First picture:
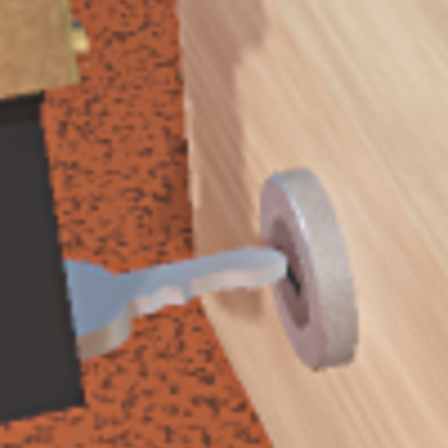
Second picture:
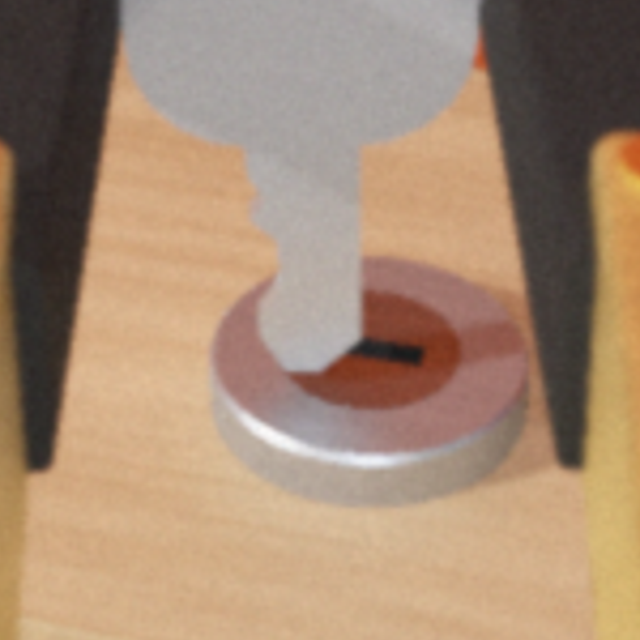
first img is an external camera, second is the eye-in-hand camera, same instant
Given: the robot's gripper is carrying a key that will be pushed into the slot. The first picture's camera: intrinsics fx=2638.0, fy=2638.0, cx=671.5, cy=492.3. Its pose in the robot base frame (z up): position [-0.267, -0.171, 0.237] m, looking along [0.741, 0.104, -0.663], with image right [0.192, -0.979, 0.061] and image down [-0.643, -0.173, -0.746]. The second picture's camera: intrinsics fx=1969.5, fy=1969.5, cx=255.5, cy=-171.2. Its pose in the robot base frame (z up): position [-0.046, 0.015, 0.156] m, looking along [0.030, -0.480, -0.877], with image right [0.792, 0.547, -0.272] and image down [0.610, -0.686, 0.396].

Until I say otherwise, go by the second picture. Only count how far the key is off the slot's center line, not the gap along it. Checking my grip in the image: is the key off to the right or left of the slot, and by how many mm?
Left, 5.2 mm

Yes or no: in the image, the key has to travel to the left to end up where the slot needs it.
No

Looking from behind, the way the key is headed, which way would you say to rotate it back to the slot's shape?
Clockwise.

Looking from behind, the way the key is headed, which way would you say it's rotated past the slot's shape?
Counterclockwise.

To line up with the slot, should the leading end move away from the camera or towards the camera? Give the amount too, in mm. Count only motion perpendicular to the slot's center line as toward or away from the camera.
Away, 4.1 mm

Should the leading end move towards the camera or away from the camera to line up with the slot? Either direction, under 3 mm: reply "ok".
Away
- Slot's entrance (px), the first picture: [290, 273]
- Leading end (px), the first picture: [283, 262]
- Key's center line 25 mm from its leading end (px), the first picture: [86, 304]
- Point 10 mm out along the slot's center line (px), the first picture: [213, 290]
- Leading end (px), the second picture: [303, 361]
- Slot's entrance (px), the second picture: [368, 348]
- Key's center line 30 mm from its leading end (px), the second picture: [300, 24]
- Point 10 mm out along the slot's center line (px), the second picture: [369, 245]
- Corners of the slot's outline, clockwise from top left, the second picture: [318, 329], [426, 347], [420, 367], [310, 349]
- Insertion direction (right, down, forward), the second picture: [0.02, 0.91, 0.41]
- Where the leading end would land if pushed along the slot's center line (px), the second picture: [303, 381]
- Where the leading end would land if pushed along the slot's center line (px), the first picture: [298, 259]

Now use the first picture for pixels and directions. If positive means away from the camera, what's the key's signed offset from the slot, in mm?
-6.4 mm

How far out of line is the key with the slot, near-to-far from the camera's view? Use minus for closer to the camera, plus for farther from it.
-6.4 mm
